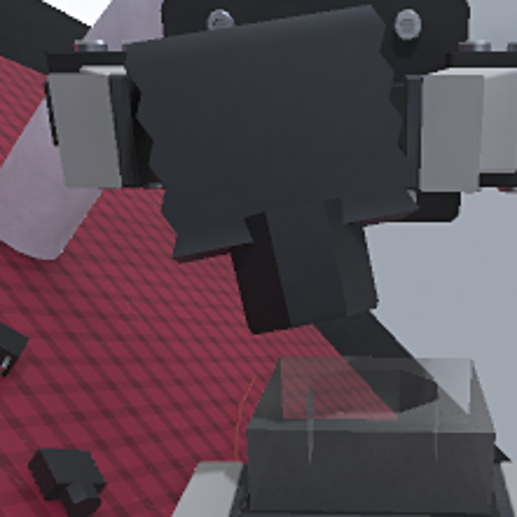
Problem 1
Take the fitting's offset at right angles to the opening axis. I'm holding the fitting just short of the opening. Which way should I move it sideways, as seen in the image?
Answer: Right.
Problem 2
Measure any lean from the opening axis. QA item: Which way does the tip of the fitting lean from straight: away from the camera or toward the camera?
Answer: The tip leans 12° toward the camera.
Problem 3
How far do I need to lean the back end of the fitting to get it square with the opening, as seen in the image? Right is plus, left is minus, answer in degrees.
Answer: 11°
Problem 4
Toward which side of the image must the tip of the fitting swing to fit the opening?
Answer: Left
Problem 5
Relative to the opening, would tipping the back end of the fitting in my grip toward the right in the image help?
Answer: Yes
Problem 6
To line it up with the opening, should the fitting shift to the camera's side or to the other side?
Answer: the other side
